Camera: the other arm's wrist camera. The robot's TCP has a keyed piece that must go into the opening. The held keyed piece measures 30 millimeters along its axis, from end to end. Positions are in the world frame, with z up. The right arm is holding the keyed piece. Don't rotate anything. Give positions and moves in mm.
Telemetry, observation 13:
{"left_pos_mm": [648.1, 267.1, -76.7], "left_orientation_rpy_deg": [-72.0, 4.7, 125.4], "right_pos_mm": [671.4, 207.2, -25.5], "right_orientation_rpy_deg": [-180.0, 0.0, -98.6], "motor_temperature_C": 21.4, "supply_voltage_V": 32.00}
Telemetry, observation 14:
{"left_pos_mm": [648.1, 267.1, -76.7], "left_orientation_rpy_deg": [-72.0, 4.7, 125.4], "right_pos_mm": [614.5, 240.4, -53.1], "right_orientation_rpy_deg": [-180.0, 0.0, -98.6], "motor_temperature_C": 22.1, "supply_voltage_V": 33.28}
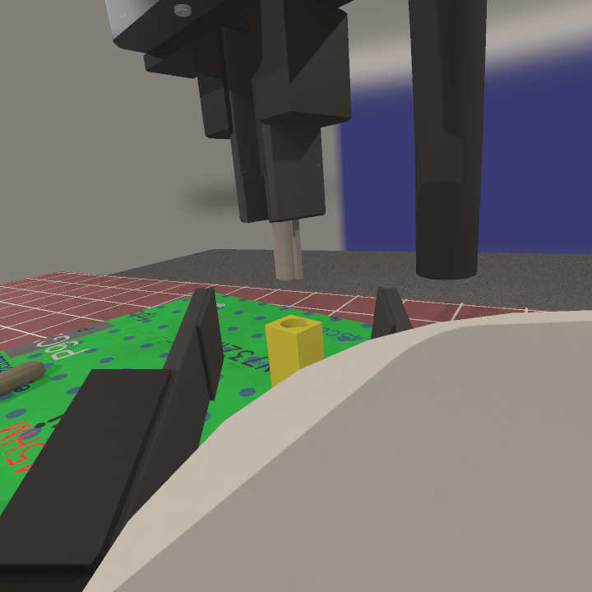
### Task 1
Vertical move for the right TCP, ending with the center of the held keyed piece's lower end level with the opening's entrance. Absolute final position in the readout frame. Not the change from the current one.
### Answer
[614.5, 240.4, -70.9]

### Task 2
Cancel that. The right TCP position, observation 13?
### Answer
[671.4, 207.2, -25.5]

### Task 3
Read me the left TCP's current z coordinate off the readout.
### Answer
-76.7 mm
